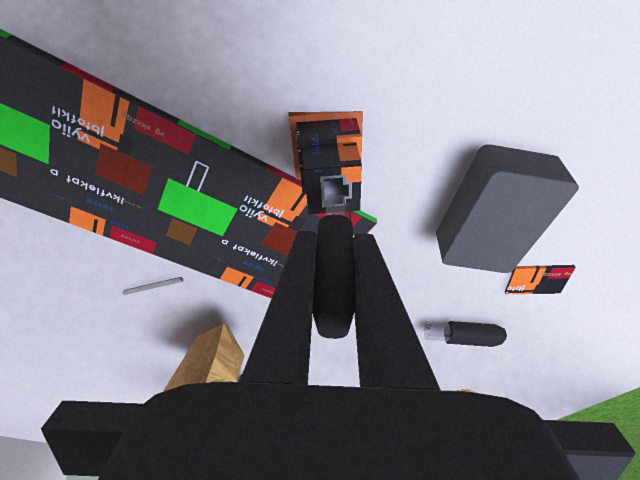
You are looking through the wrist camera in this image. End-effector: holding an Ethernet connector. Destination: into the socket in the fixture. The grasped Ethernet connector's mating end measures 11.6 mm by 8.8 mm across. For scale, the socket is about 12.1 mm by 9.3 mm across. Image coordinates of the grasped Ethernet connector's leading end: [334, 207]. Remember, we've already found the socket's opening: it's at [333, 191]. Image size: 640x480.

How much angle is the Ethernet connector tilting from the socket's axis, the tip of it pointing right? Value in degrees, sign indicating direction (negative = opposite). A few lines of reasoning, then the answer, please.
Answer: Tip at [334, 207]
50 mm back along its center line: [333, 318]
If it were straight, that would be at [351, 323]
The difference has a component of 16.2 px left
At about 3.67 px/mm, that's 16.2 / 3.67 = 4.4 mm
Its rear end leans asin(4.4 / 50) = 5° that way, so its tip points right
=> +5
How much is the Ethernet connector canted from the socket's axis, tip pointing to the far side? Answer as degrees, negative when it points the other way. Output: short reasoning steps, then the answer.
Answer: Tip at [334, 207]
50 mm back along its center line: [333, 318]
If it were straight, that would be at [351, 323]
The difference has a component of 6.8 px to the near side
At about 2.01 px/mm, that's 6.8 / 2.01 = 3.4 mm
Its rear end leans asin(3.4 / 50) = 4° that way, so its tip points to the far side
=> +4
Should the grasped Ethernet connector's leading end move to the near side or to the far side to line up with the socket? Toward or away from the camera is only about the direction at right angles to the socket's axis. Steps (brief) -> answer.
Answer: Tip at [334, 207], socket at [333, 191]
Gap along the axis ≈ 5.4 mm
Pushed straight in, it lands at [333, 198]
Its miss has a component of 6.8 px to the far side
Scale that way ≈ 2.11 px/mm
Offset = 6.8 / 2.11 = 3.2 mm
=> Near side
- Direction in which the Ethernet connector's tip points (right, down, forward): [0.03, -0.68, 0.73]
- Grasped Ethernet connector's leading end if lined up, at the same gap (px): [335, 200]
